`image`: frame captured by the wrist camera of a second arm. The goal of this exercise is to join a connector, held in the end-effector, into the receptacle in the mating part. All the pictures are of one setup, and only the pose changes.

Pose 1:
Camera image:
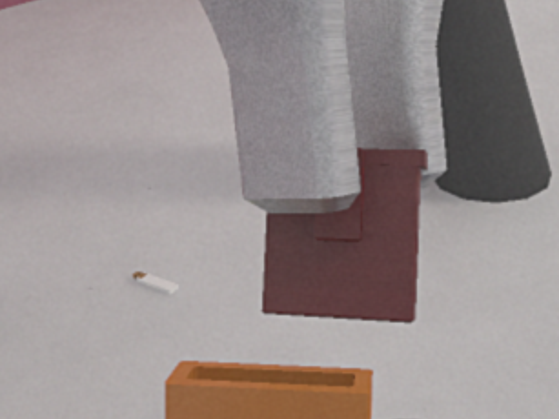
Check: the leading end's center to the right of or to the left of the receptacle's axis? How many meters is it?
right, 0.0080 m
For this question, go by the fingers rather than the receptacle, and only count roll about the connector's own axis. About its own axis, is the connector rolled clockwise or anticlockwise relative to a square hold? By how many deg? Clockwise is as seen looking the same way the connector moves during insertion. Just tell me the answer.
anticlockwise, 29°
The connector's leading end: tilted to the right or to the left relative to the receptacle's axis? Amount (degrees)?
left, 2°
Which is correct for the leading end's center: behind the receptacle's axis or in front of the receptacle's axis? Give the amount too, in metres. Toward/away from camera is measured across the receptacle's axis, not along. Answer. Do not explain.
behind, 0.0092 m
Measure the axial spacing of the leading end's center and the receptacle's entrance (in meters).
0.0048 m

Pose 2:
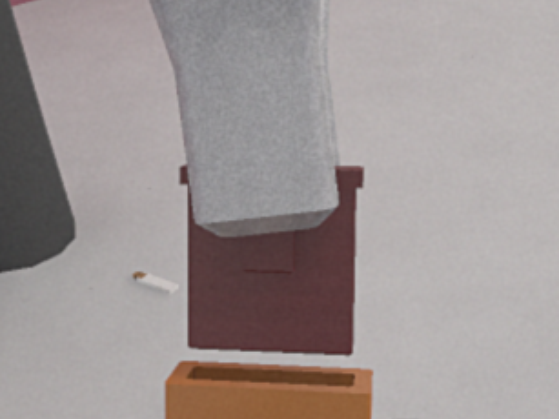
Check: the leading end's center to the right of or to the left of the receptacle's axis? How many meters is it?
0.0000 m
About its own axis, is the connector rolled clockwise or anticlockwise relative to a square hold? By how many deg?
0°
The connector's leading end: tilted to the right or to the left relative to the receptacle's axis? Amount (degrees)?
0°
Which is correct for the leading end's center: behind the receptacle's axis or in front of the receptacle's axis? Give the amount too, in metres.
0.0000 m
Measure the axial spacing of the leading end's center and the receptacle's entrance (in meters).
0.0034 m

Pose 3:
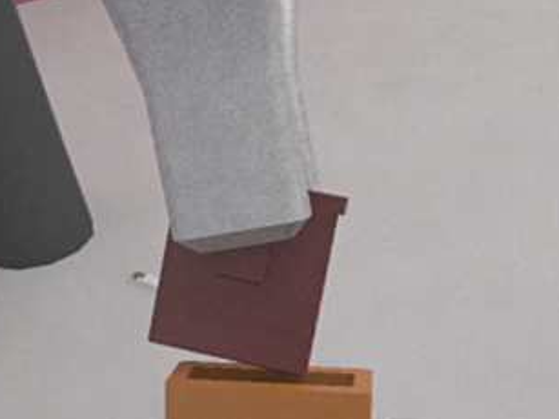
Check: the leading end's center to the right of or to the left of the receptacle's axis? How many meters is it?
left, 0.0051 m
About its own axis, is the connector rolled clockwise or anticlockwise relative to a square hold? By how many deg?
0°
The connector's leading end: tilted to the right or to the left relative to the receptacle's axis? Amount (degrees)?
left, 11°
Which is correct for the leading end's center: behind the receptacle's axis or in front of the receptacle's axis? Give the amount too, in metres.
behind, 0.0017 m
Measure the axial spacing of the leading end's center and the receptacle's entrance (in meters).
0.0019 m

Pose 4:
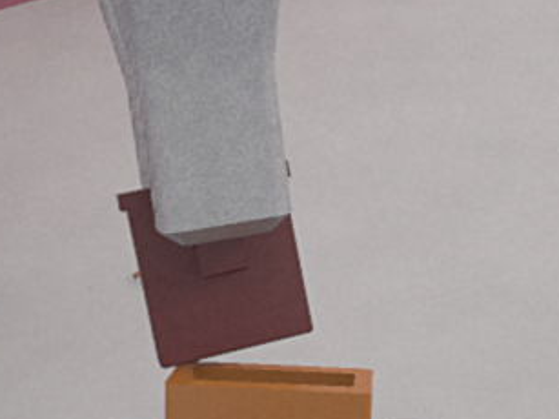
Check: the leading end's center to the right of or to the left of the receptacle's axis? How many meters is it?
left, 0.0042 m
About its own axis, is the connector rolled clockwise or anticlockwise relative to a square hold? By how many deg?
0°
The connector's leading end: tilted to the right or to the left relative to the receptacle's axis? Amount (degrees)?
right, 12°
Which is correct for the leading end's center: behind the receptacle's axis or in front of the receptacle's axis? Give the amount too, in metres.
behind, 0.0049 m
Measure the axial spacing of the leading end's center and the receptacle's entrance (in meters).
0.0020 m

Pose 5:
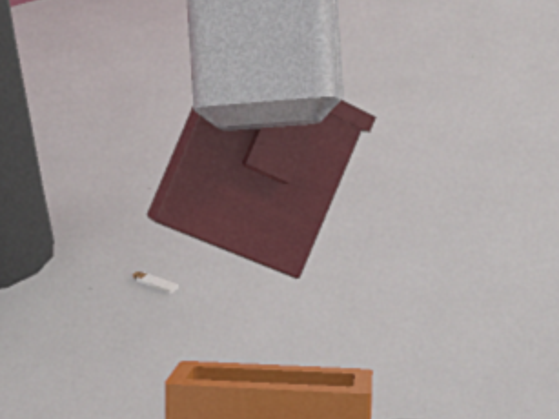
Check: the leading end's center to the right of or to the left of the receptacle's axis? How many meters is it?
left, 0.0056 m
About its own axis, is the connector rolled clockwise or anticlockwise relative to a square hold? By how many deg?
anticlockwise, 28°
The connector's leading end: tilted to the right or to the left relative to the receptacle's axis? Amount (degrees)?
left, 23°
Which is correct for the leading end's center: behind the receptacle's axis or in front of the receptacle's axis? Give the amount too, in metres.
behind, 0.0003 m
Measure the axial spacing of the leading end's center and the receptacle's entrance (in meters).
0.0150 m

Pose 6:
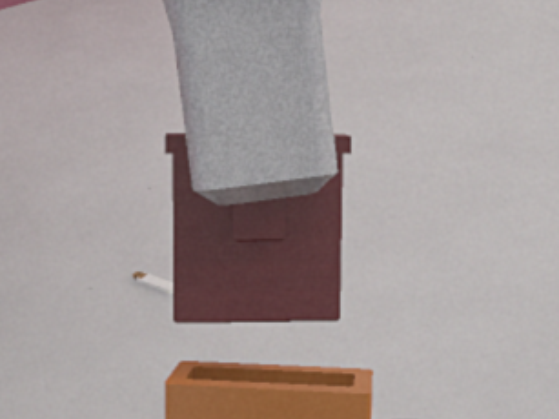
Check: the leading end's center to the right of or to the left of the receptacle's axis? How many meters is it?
left, 0.0018 m
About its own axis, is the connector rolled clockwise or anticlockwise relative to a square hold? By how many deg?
0°
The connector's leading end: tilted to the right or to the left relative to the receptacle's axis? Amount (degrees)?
0°
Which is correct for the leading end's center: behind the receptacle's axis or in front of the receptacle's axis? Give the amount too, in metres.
in front, 0.0004 m
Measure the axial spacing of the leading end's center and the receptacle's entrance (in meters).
0.0071 m

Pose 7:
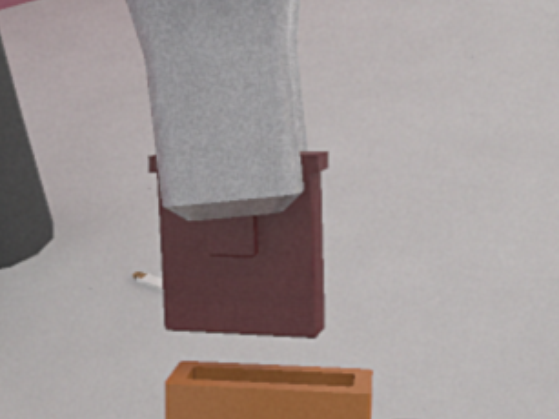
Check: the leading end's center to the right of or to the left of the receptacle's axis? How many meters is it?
left, 0.0032 m
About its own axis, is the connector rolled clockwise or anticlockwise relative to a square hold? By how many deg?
clockwise, 11°
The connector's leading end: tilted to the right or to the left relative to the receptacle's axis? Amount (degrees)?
right, 2°
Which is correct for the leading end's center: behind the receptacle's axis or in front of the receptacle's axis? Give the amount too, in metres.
behind, 0.0029 m
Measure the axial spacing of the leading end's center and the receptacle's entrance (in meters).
0.0047 m

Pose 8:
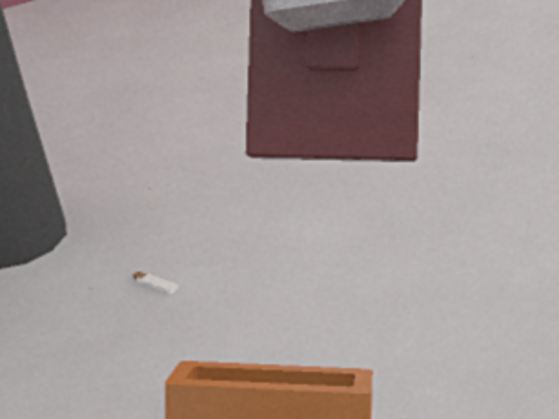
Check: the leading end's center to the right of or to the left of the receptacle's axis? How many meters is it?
right, 0.0066 m
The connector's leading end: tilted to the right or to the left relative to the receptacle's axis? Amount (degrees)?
left, 1°
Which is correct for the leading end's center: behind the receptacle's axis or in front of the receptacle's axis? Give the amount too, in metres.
in front, 0.0010 m
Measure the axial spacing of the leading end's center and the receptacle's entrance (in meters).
0.0255 m
